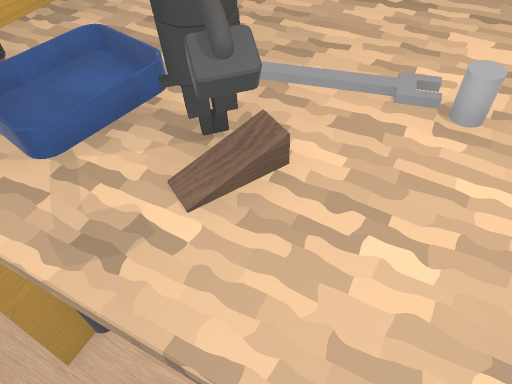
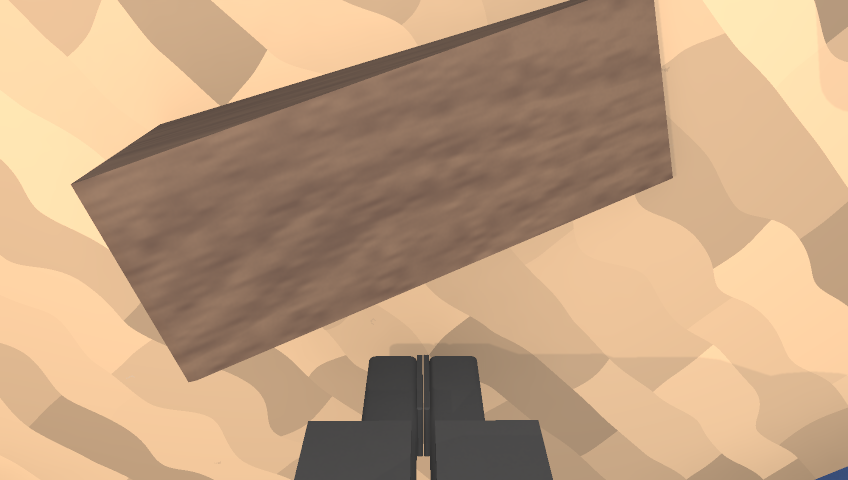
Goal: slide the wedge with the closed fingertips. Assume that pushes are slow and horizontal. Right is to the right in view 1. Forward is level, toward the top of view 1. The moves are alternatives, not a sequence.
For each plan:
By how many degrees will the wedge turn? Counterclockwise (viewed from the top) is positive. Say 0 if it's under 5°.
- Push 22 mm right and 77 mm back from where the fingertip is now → 28
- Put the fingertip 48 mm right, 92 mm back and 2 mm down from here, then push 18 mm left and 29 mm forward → -12
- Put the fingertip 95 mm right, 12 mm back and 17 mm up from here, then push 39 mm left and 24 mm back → 0
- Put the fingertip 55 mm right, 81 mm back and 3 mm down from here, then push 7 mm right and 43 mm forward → 27
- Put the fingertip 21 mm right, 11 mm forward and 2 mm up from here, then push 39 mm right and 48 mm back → -32
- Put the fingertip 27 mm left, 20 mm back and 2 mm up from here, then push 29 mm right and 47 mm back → 28
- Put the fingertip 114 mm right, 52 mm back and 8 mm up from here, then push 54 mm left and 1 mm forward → 0
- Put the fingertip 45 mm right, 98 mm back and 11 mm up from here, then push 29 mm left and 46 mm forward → -28
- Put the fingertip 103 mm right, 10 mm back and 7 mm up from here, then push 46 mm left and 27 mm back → 0
